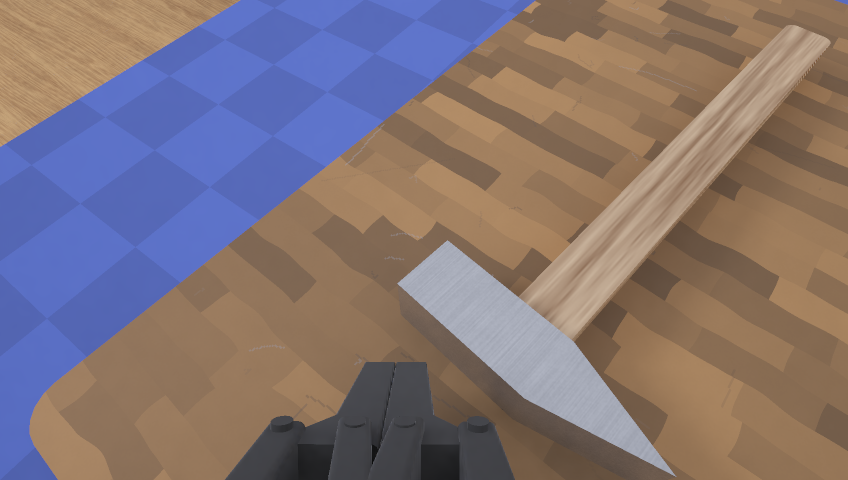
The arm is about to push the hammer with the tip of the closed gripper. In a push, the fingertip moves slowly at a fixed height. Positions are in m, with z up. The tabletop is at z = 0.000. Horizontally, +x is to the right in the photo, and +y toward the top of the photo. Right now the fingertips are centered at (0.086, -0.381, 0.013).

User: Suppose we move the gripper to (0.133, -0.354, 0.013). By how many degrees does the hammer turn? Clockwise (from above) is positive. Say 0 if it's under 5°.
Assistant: 0
